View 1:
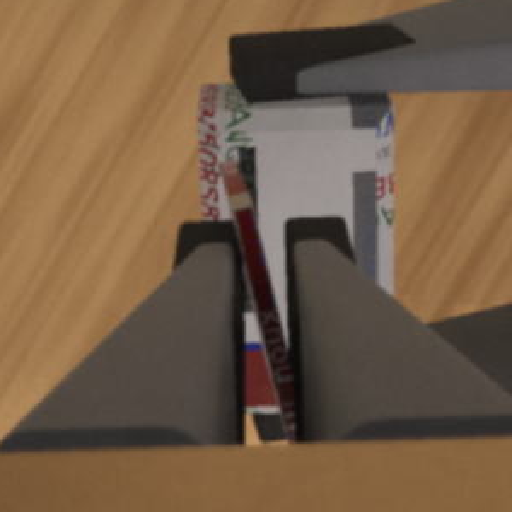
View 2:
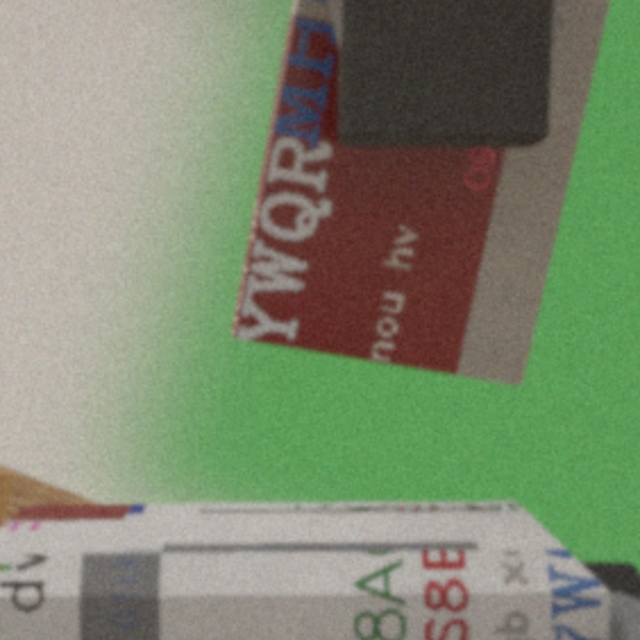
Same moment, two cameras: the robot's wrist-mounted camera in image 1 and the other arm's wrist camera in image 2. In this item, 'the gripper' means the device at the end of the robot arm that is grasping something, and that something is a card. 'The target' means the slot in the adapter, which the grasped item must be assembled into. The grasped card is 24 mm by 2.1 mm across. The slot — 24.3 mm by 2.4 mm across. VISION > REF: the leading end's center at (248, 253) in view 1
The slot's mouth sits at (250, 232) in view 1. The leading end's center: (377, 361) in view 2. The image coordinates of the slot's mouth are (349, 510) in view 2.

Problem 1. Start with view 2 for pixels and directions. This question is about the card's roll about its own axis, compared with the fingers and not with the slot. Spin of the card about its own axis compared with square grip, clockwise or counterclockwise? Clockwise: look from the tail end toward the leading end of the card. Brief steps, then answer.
Across its leading end, its midline runs from (232, 337) to (517, 384)
Square in the fingers, that would run from (230, 333) to (524, 389)
So it's rolled about 11° counterclockwise
So: Counterclockwise
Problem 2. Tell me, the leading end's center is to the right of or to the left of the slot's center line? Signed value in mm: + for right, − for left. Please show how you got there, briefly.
Leading end at (377, 361), slot at (349, 510)
Gap along the axis ≈ 12.1 mm
Pushed straight in, it lands at (377, 509)
Its miss has a component of 28.0 px right
Scale that way ≈ 12.36 px/mm
Offset = 28.0 / 12.36 = 2.3 mm
So: +2.3
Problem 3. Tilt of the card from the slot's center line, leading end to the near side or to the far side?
Far side
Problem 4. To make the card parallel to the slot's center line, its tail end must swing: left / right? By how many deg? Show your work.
Leading end at (377, 361)
10 mm back along its center line: (403, 237)
If it were straight, that would be at (378, 235)
The difference has a component of 25.4 px right
At about 12.7 px/mm, that's 25.4 / 12.7 = 2.0 mm
Its tail end leans asin(2.0 / 10) = 12° that way, so its leading end points left
So: 12° left
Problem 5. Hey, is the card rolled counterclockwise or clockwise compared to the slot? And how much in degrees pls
11° counterclockwise
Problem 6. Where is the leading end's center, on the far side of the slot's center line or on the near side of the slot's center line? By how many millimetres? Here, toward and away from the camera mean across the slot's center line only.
0.3 mm to the far side
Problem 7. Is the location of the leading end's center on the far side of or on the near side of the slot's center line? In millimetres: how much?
0.3 mm to the far side
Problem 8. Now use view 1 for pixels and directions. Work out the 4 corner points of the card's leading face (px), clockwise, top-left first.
(217, 162), (234, 158), (278, 342), (261, 346)
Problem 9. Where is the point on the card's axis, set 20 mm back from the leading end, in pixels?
(261, 294)
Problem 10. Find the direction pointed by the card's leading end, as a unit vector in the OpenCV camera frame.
[-0.06, -0.09, 0.99]
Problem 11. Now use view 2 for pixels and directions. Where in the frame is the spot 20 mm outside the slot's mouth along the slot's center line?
(349, 262)
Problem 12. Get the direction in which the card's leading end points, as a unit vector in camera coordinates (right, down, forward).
[-0.19, 0.96, 0.20]
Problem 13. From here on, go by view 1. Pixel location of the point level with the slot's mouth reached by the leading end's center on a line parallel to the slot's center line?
(248, 216)
